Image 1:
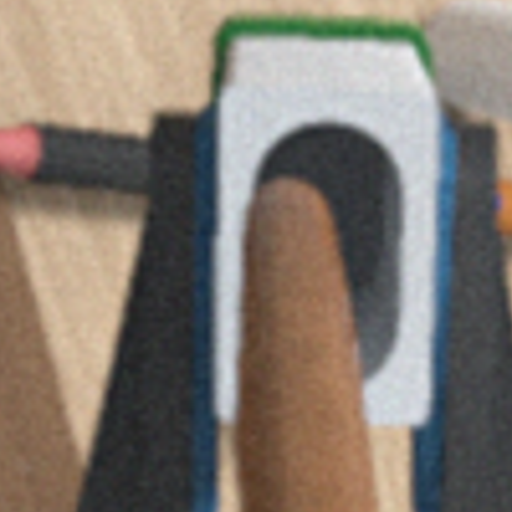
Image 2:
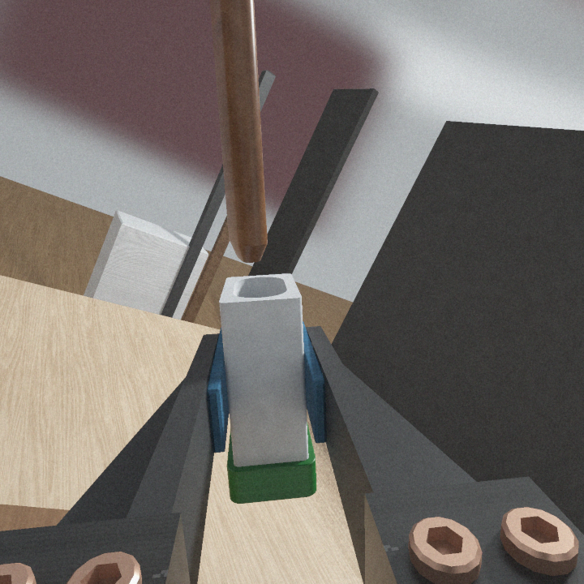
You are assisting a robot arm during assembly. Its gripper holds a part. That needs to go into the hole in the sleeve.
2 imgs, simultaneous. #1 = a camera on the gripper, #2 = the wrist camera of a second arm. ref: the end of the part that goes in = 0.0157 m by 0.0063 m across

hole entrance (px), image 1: (326, 259)
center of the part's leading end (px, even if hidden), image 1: (300, 274)
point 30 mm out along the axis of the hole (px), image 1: (334, 341)
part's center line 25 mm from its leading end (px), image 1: (304, 359)
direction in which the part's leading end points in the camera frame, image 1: [-0.10, -0.30, 0.95]
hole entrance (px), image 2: (259, 286)
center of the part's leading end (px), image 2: (248, 258)
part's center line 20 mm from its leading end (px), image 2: (241, 163)
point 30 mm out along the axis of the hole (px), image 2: (250, 144)
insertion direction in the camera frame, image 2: [0.05, 0.97, 0.23]
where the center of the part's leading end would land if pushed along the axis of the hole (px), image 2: (250, 286)
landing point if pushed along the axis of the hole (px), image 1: (299, 259)

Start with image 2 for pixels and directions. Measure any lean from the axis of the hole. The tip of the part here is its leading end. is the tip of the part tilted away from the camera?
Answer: yes

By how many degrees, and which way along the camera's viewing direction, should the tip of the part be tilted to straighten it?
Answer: 2° toward the camera

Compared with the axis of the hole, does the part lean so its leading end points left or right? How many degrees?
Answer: 0 deg

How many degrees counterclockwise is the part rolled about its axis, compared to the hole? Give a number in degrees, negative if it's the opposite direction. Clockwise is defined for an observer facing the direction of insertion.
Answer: 13

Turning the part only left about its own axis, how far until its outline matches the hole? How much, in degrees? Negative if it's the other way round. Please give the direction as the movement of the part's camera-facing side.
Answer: 13

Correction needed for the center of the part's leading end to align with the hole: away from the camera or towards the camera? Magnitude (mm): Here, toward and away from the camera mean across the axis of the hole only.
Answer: 0 mm

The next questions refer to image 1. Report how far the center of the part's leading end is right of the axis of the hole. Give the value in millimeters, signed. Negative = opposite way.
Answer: -2
